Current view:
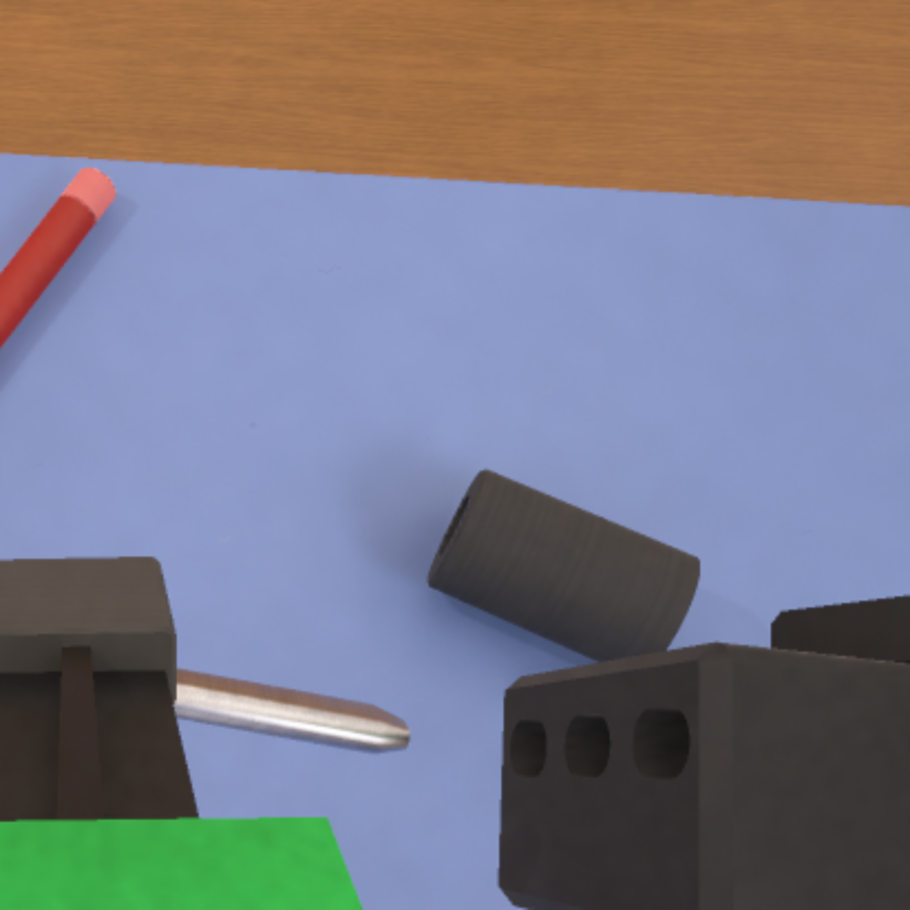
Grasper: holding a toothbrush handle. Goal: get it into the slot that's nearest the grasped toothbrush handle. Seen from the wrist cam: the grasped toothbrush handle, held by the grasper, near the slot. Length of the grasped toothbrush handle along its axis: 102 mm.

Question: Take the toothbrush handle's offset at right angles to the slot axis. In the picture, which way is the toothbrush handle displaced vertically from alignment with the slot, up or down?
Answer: Down

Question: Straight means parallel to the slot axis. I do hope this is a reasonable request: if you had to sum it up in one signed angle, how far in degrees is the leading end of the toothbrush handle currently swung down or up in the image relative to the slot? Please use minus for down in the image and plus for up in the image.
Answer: -4°

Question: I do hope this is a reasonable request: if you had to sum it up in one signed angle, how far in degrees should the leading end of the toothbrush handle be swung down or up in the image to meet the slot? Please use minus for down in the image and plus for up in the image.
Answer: +4°

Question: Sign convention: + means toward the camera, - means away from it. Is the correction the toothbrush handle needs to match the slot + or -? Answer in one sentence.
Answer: The correction is -.

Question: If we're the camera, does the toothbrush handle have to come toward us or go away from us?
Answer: away from us

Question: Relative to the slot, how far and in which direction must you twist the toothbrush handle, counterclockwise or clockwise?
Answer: Twist it 29° counterclockwise.
